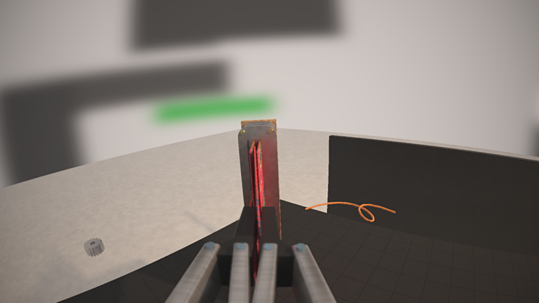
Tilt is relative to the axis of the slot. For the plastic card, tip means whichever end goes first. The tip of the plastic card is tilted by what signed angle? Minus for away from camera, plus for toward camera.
+13.7°

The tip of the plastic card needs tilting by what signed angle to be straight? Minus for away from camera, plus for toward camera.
-13.7°

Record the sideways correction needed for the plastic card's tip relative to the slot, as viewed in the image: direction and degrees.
Right, 8.5°

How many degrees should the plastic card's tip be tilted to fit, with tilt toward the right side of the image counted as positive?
8.5°

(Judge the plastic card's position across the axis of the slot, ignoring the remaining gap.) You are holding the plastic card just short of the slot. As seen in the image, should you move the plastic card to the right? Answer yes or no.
No

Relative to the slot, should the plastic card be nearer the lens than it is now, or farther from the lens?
Farther

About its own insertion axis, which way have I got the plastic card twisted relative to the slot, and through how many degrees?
Clockwise, through 2.9 degrees.

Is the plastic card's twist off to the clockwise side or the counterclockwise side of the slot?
clockwise

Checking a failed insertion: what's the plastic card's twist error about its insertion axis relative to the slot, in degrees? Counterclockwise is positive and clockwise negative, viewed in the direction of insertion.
-2.9°
